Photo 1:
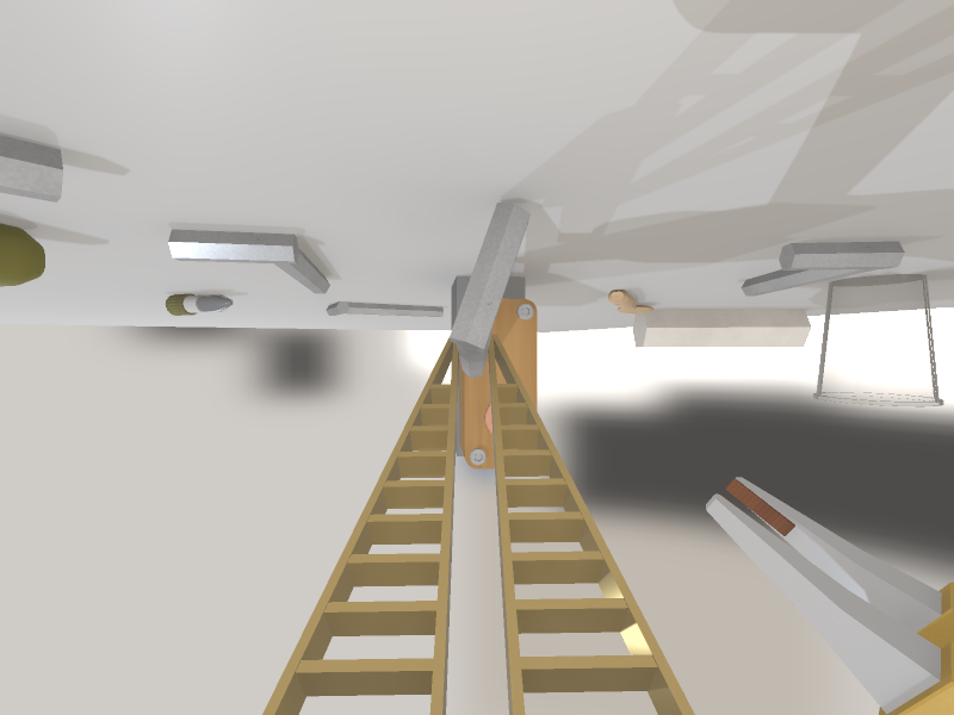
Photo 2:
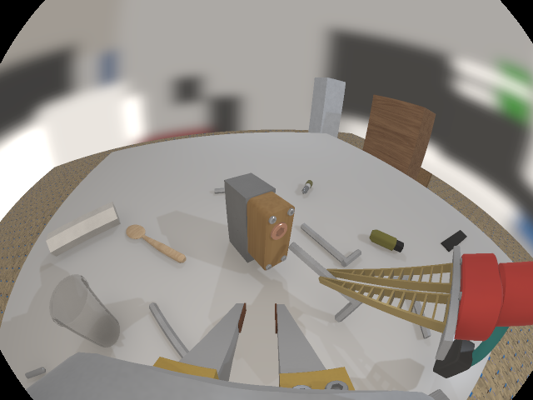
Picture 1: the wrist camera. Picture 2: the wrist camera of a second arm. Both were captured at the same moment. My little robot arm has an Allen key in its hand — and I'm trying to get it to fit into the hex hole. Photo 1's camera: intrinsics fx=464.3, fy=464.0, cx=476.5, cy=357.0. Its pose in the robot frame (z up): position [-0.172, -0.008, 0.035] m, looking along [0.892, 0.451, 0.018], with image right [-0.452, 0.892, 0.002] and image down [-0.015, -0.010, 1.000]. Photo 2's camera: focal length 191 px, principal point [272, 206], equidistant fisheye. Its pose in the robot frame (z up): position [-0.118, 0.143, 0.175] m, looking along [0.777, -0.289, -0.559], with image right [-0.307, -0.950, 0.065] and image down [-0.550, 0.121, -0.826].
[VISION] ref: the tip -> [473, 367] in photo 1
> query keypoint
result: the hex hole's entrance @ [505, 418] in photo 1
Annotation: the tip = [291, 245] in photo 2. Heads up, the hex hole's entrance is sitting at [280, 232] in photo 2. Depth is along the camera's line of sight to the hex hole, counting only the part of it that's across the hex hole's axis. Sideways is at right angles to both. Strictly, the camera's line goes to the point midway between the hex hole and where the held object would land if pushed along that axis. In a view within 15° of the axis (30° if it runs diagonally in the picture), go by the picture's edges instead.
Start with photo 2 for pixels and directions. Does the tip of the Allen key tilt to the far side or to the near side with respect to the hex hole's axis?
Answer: near side
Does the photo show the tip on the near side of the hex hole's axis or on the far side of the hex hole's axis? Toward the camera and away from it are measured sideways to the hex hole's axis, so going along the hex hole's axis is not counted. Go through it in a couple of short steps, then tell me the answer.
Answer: Photo 2: tip at [291, 245], hex hole at [280, 232]
Photo 1: tip at [473, 367], hex hole at [505, 418]
Let g be the gap along the axis, d the offset away from photo 2's camera, and s the offset downward in photo 2
s ≈ 2.5 mm
In photo 2 it looks 16.7 mm out along the axis: 0.84 g + 0.53 d = 16.7
In photo 1 it looks -23.2 mm out along the axis: 0.23 g - 0.95 d + 0.19 s = -23.2
Solving: g = 3.6 mm, d = 25.8 mm
Answer: far side
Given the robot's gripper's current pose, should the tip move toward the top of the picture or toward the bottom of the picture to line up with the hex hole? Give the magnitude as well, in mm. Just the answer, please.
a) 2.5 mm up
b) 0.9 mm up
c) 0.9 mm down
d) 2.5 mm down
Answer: a
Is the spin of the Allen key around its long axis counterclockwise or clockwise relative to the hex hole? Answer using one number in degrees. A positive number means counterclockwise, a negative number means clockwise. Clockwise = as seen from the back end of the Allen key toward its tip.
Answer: -20
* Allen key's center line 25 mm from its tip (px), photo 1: [473, 359]
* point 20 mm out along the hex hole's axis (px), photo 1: [515, 426]
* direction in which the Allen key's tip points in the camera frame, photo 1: [-0.01, 0.14, 0.99]
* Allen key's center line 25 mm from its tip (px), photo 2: [310, 261]
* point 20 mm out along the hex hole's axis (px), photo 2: [295, 245]
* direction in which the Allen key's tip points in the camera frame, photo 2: [-0.68, -0.56, 0.47]
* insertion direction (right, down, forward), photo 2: [-0.62, -0.47, 0.63]
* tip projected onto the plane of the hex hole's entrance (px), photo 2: [288, 243]
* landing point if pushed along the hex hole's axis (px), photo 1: [472, 367]
